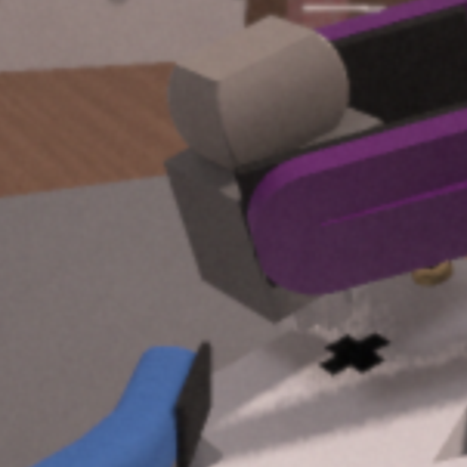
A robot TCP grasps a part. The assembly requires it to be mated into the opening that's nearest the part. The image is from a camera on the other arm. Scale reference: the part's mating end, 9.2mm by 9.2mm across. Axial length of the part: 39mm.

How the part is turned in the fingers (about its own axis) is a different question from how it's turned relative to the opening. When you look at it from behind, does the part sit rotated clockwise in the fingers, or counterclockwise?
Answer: counterclockwise
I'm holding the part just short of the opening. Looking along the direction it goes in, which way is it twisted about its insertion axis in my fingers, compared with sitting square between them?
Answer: Counterclockwise
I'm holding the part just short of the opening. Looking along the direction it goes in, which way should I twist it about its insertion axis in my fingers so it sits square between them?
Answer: Clockwise
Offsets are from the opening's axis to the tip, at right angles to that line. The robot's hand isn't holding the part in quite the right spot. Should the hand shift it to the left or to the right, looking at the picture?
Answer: It should shift it to the right.
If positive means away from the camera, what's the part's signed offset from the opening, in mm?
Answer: +4 mm
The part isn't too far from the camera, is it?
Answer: Yes, it is.
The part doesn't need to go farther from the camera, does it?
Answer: No, it doesn't.
